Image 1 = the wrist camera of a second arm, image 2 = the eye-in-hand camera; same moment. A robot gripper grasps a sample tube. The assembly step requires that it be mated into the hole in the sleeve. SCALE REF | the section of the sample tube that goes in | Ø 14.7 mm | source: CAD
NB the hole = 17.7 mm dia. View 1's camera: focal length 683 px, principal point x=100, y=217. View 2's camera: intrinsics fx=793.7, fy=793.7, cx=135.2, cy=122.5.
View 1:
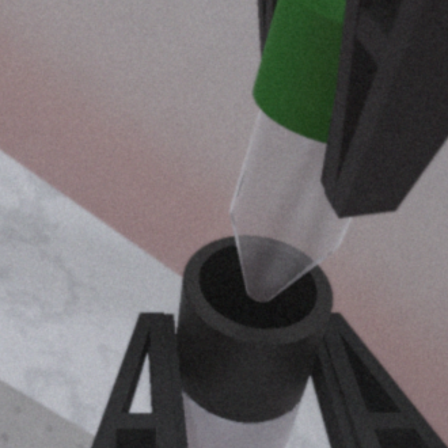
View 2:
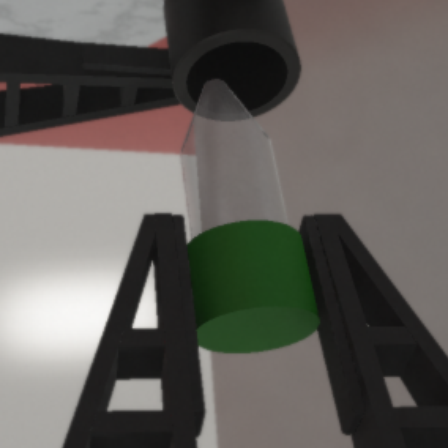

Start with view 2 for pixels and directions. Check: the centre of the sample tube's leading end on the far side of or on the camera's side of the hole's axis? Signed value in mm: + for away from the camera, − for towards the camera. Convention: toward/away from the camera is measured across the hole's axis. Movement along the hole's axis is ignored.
-2.5

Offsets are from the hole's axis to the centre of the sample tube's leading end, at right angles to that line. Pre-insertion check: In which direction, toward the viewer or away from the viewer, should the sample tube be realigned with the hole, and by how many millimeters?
Away from the viewer, 2.5 mm

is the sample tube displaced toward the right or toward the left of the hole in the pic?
toward the left

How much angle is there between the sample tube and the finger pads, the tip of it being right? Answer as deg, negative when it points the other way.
-3

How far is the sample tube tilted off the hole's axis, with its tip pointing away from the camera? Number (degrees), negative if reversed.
-7

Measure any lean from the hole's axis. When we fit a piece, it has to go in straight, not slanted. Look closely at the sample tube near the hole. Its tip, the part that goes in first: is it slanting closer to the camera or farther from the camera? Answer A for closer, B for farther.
A
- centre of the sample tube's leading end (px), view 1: x=259, y=292
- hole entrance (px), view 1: x=257, y=283
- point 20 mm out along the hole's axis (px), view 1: x=280, y=178
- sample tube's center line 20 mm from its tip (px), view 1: x=300, y=179
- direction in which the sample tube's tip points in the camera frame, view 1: [-0.11, 0.77, 0.62]
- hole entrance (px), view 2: x=236, y=79
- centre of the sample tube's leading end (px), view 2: x=214, y=85
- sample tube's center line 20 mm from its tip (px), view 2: x=231, y=187
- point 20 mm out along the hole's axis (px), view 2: x=254, y=168
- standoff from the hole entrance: 3.0 mm
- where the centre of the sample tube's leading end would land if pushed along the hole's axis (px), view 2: x=212, y=73
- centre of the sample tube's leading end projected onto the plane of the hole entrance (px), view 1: x=256, y=306
